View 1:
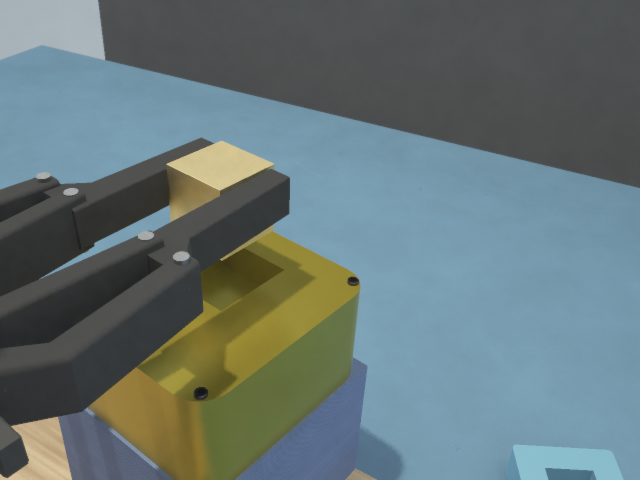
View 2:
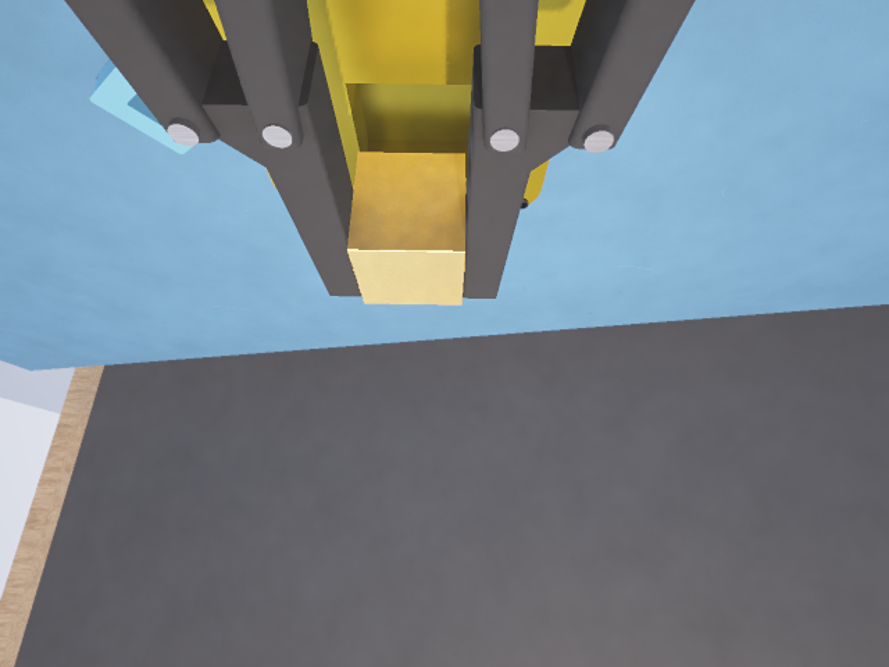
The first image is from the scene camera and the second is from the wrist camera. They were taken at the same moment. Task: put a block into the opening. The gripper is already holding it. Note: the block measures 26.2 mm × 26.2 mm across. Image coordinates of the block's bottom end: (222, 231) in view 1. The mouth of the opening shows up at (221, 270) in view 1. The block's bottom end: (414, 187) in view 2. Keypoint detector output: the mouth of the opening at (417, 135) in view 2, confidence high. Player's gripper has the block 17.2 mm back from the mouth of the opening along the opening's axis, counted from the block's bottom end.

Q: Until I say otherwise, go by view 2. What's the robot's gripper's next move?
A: It's lined up and straight, so push it straight in.
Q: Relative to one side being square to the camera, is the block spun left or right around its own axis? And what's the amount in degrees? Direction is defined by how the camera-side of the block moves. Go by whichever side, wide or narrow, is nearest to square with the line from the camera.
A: left, 5°
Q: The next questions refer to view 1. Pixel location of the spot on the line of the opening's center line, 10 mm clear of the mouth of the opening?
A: (221, 249)
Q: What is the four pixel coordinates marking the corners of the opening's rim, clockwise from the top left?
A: (157, 272), (222, 236), (284, 269), (220, 311)
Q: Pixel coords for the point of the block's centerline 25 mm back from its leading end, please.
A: (221, 171)
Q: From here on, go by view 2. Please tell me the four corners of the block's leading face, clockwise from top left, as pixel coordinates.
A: (357, 151), (465, 153), (462, 218), (371, 217)
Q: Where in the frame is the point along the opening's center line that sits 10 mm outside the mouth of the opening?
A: (415, 163)
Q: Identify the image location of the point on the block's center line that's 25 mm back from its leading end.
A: (410, 269)
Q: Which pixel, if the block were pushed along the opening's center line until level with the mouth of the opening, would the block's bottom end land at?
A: (417, 138)
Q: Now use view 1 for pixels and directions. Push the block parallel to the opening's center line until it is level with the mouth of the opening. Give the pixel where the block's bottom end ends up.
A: (223, 269)
